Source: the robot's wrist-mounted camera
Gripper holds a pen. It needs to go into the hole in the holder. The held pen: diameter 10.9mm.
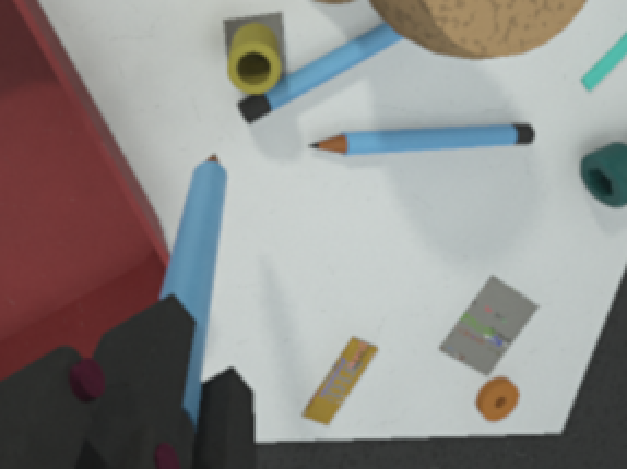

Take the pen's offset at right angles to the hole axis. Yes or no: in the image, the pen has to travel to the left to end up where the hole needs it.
No
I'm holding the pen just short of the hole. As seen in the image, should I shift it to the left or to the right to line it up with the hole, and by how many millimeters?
To the right, 9.4 mm
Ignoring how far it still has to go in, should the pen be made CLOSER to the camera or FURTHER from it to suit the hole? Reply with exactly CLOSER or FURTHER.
CLOSER
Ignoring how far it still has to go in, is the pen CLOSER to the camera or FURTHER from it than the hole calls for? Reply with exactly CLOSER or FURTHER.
FURTHER
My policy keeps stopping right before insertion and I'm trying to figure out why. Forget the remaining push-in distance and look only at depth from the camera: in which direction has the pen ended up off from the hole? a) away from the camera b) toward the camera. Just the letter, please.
a
